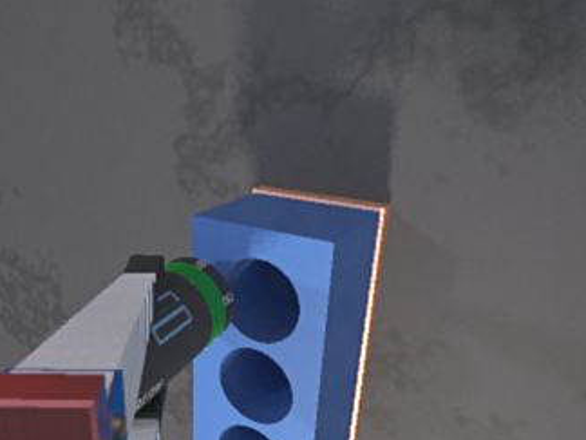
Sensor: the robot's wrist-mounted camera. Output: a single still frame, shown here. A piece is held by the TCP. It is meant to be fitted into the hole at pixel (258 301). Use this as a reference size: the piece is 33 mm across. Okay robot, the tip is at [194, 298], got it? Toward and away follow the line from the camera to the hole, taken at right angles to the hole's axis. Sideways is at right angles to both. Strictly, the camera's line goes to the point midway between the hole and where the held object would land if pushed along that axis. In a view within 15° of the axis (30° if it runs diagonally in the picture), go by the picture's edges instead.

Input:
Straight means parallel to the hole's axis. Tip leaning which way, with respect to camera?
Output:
Away from the camera.
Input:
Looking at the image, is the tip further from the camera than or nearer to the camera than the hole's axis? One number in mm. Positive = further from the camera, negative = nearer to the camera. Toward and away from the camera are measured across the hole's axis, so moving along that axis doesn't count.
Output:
14.7
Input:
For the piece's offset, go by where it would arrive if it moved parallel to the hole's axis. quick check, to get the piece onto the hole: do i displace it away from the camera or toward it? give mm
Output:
toward the camera, 14.7 mm
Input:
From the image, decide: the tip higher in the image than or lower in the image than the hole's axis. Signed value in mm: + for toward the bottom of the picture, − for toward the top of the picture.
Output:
-13.6
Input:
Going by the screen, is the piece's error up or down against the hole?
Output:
The error is up on the screen.
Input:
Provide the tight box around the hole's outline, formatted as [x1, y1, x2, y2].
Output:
[220, 258, 299, 343]
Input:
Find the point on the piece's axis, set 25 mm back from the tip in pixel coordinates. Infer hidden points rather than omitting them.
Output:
[156, 325]
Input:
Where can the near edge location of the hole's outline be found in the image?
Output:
[291, 282]
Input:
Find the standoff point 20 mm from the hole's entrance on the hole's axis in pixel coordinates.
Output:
[229, 321]
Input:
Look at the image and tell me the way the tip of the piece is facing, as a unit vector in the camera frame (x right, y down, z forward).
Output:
[0.46, -0.33, 0.82]
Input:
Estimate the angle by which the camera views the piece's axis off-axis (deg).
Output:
38°
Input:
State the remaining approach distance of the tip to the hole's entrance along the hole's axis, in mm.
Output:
13.0 mm
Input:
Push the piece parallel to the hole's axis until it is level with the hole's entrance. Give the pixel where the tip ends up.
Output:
[213, 287]
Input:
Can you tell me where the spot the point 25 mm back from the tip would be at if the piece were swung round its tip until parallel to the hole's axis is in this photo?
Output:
[150, 324]
